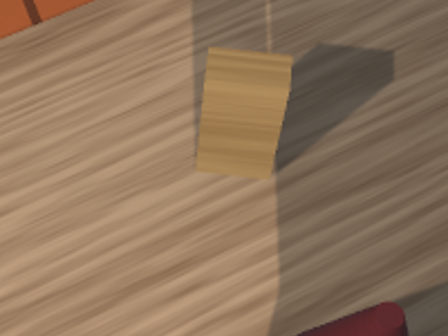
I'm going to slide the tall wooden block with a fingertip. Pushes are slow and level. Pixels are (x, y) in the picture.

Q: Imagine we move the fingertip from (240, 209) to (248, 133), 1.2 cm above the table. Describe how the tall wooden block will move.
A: It slides, and turns counterclockwise by about 65° (seen from above).
